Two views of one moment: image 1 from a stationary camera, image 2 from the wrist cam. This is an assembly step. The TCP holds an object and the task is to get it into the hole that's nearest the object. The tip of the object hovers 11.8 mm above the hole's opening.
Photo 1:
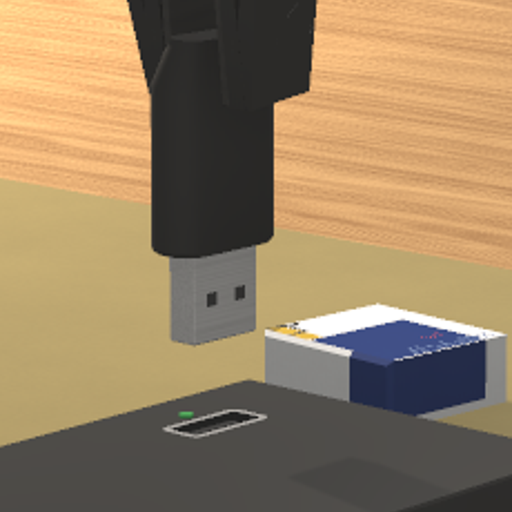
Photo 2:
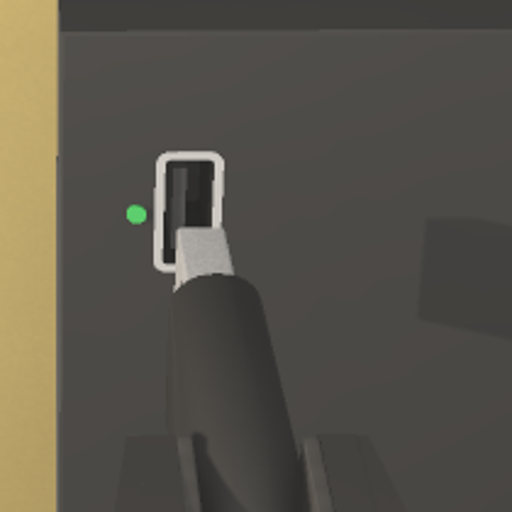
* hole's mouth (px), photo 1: x=215, y=423
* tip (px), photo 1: x=213, y=335
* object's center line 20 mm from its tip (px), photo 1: x=212, y=185
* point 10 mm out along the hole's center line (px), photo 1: x=214, y=349
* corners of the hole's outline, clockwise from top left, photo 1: x=168, y=429, x=234, y=411, x=261, y=417, x=196, y=435
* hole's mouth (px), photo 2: x=188, y=212
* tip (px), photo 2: x=198, y=280
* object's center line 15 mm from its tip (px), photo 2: x=216, y=381
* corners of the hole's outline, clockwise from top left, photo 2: x=165, y=159, x=214, y=159, x=210, y=264, x=162, y=264
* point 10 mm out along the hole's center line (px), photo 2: x=198, y=269
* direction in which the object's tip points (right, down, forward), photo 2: [0.00, -0.38, 0.93]
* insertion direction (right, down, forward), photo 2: [0.00, -0.38, 0.92]
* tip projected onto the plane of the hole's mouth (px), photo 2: x=186, y=212
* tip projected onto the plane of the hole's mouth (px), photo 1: x=214, y=423
